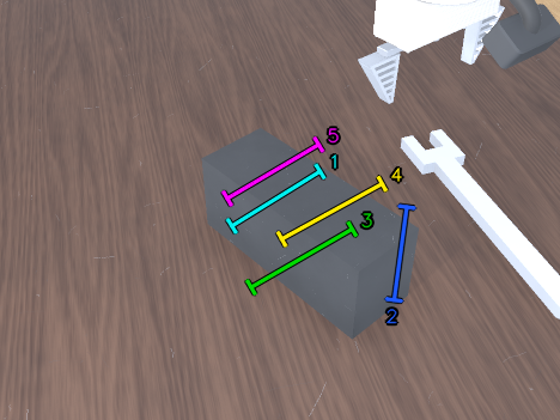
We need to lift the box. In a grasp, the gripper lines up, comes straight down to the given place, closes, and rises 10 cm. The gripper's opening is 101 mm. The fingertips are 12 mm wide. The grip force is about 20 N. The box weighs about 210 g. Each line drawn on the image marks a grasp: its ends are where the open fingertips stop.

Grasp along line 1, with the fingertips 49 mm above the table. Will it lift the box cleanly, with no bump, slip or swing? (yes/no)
yes
